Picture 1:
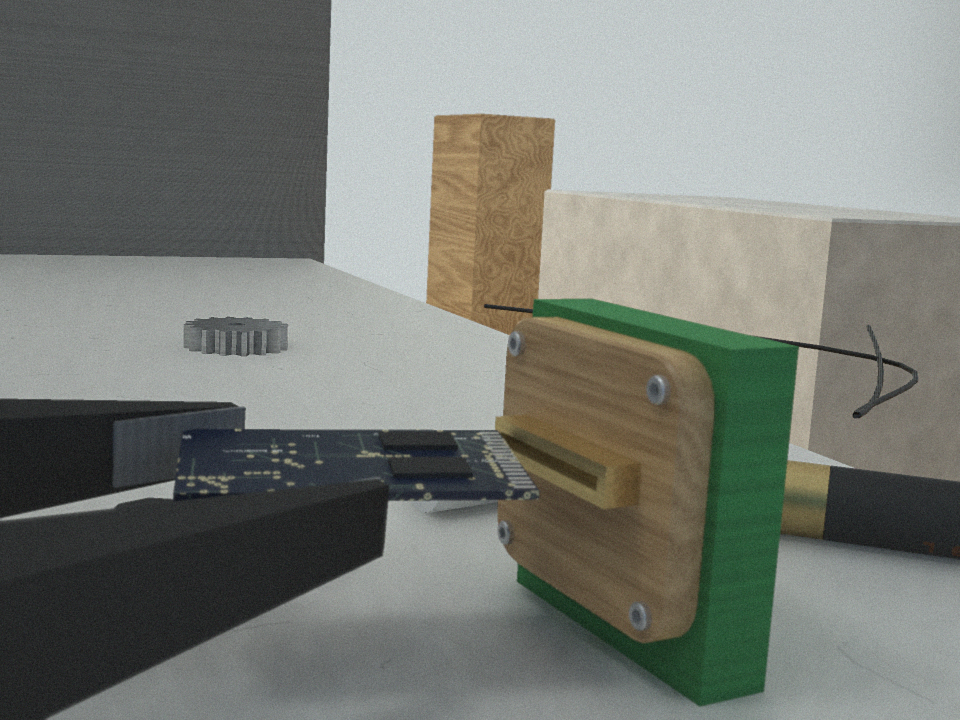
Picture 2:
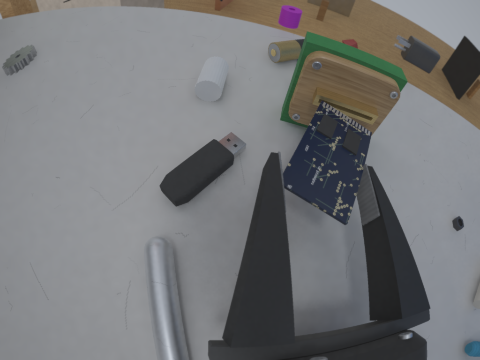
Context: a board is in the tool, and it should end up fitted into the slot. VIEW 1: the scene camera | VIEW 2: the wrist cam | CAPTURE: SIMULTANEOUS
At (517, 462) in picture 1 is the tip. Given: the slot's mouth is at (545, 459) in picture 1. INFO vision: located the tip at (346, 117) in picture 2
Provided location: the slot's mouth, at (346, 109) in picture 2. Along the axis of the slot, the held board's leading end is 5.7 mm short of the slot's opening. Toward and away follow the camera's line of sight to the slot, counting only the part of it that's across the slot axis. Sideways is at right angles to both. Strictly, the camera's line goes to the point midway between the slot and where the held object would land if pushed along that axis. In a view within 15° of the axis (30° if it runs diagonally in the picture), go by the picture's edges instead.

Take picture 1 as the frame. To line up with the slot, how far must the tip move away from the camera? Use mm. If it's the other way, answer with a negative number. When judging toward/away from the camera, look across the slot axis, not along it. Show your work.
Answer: Picture 1: tip at (517, 462), slot at (545, 459)
Picture 2: tip at (346, 117), slot at (346, 109)
Let g be the gap along the axis, d the offset away from picture 1's camera, and s the offset downward in picture 1
s ≈ 0.0 mm
In picture 1 it looks 4.9 mm out along the axis: 0.85 g + 0.52 d = 4.9
In picture 2 it looks -0.2 mm across the axis (right is positive): -0.98 d - 0.21 s = -0.2
Solving: g = 5.6 mm, d = 0.2 mm
Answer: -0.2
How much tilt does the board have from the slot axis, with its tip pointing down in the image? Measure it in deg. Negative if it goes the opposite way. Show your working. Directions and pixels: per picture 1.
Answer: Tip at (517, 462)
50 mm back along its center line: (224, 463)
If it were straight, that would be at (237, 488)
The difference has a component of 27.1 px up in the image
At about 6.27 px/mm, that's 27.1 / 6.27 = 4.3 mm
Its tail end leans asin(4.3 / 50) = 5° that way, so its tip points down in the image
Answer: 5
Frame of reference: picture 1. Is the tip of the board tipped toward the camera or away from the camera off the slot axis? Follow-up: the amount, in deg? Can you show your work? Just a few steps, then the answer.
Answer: If it were straight, the board would be seen about 60° from end-on
It's seen about 76° from end-on
Its tail end leans 76 - 60 = 16° away from the camera, so its tip points toward the camera
Answer: toward, 16°
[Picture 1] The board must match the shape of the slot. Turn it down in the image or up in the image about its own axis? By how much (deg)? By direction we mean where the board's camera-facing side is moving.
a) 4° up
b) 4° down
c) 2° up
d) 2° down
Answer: a
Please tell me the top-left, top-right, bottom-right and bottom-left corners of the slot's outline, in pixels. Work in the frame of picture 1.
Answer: (500, 431), (597, 476), (596, 491), (500, 444)
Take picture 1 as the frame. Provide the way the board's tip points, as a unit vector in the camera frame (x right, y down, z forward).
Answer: [0.98, 0.02, 0.21]
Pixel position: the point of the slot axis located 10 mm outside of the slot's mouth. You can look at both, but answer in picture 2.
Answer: (347, 122)
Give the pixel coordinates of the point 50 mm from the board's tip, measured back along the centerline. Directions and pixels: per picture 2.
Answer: (319, 189)
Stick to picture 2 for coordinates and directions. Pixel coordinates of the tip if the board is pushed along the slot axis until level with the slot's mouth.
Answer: (346, 109)
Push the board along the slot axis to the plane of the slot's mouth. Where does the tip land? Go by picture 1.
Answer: (545, 459)
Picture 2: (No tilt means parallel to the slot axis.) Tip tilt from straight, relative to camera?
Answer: 8° away from the camera.
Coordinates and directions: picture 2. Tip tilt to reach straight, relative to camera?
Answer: 8° toward the camera.
